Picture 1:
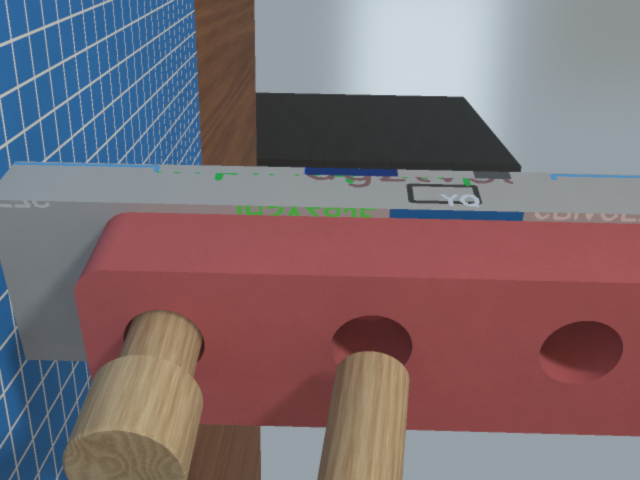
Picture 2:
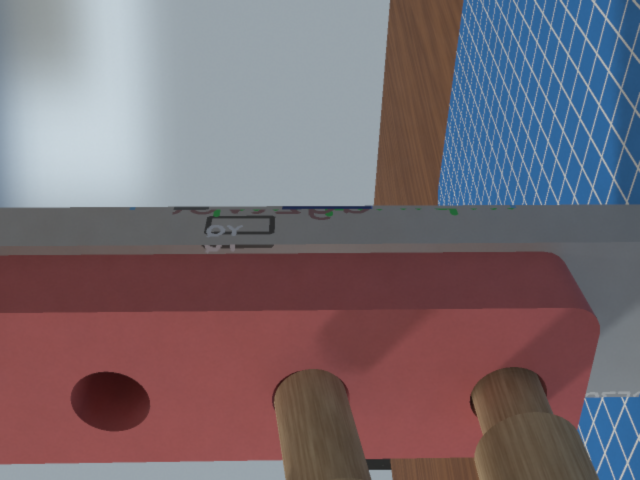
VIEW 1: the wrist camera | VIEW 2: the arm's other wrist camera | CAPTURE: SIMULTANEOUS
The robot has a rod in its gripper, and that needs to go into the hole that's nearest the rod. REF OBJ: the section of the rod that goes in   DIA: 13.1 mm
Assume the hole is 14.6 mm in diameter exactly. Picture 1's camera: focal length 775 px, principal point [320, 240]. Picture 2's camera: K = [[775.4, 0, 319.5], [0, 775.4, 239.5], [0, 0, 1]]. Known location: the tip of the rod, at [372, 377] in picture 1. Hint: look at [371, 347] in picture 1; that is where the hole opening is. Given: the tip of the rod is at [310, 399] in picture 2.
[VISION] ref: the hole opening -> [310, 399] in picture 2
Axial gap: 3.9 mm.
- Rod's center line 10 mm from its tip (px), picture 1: [366, 422]
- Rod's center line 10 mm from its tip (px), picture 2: [318, 435]
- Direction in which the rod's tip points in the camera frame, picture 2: [-0.14, -0.42, 0.90]
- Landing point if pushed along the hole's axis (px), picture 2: [309, 385]
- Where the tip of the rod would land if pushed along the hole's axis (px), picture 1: [371, 362]

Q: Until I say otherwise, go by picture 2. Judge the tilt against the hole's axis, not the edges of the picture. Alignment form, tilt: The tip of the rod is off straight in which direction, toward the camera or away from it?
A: The tip is off straight by 5° away from the camera.

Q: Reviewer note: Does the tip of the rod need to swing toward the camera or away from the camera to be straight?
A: The tip needs to swing 5° toward the camera.

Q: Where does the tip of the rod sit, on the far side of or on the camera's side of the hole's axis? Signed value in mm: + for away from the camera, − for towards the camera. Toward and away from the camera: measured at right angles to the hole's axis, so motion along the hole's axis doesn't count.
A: -3.6
